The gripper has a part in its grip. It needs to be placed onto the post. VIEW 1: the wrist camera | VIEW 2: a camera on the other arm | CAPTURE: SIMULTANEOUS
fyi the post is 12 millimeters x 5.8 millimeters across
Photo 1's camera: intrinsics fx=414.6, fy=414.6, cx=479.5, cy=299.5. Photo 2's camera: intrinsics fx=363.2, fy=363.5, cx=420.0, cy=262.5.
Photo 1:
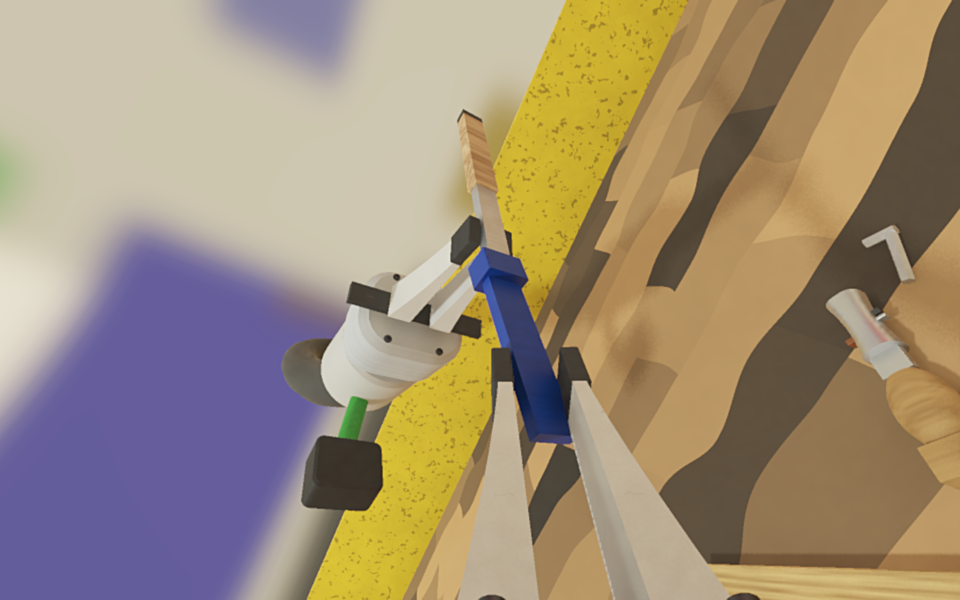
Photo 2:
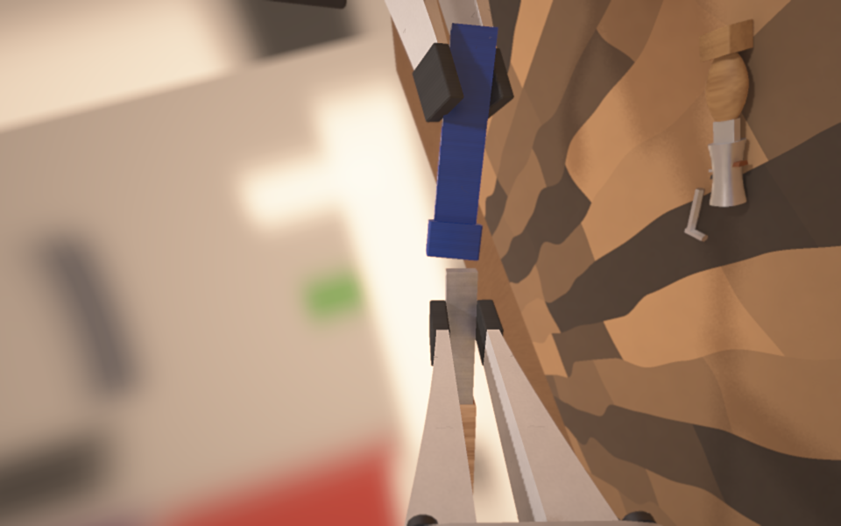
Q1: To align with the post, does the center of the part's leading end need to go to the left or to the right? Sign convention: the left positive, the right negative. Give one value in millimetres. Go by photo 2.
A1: -4.1
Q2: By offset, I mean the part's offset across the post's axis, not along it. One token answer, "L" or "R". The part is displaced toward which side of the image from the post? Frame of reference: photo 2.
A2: L
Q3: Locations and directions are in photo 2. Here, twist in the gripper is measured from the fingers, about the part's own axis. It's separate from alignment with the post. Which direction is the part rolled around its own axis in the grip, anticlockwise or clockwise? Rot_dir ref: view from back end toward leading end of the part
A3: clockwise
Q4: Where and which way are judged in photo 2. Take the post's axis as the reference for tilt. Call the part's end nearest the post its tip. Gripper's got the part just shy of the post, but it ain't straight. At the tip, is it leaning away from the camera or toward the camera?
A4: Toward
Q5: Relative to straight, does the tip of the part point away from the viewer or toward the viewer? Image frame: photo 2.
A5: toward
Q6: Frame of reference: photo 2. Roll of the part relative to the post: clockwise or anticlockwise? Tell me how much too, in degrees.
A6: 0°
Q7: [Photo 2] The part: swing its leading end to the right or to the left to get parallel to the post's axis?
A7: right
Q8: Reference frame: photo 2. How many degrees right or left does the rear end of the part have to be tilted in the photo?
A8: 5° left.
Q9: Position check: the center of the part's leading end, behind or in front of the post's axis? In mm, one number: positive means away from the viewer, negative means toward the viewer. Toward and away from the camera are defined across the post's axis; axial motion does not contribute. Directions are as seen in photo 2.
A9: 2.1
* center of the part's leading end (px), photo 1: [494, 263]
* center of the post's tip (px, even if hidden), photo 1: [497, 262]
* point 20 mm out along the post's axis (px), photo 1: [503, 294]
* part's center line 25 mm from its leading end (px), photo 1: [508, 305]
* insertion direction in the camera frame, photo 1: [-0.10, -0.73, 0.68]
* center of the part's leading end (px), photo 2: [451, 256]
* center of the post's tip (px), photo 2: [461, 270]
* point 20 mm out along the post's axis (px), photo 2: [462, 218]
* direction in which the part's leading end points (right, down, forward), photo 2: [-0.08, 0.98, 0.18]
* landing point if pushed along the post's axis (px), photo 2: [450, 268]
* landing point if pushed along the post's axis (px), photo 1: [492, 256]
